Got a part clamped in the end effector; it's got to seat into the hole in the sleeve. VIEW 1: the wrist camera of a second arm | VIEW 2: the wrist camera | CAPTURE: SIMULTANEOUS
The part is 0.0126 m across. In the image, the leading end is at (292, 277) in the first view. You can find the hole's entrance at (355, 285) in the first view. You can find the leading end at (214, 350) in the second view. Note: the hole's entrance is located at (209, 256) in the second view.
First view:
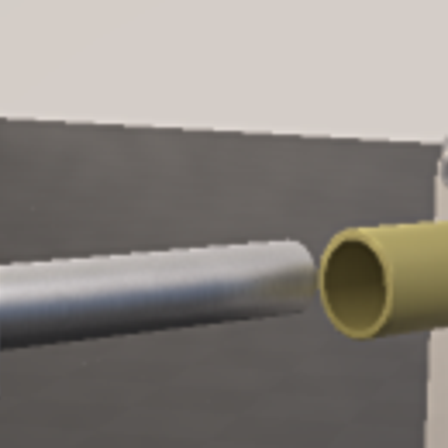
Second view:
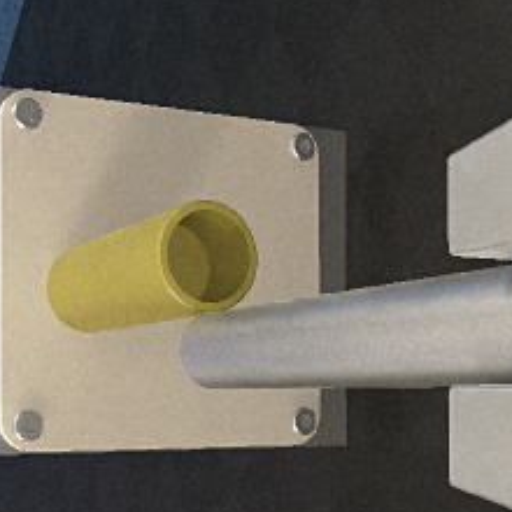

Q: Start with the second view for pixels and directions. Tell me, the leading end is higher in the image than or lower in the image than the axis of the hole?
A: Lower
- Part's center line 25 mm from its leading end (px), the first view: (177, 289)
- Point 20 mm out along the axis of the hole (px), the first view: (264, 295)
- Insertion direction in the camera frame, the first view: [0.68, -0.20, 0.70]
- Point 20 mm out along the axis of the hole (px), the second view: (273, 238)
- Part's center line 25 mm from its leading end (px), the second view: (297, 343)
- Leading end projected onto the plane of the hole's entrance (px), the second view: (213, 350)
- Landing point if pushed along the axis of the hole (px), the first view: (292, 277)
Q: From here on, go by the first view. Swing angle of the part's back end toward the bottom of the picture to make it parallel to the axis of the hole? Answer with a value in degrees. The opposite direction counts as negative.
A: 0
